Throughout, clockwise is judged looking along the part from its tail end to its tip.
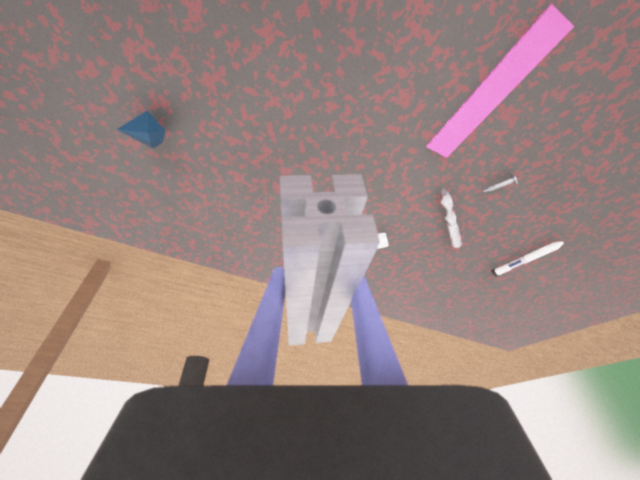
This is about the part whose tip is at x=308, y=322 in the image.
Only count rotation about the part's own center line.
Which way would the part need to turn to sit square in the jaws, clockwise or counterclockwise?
clockwise
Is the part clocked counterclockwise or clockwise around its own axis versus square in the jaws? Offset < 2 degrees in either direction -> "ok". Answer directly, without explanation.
counterclockwise
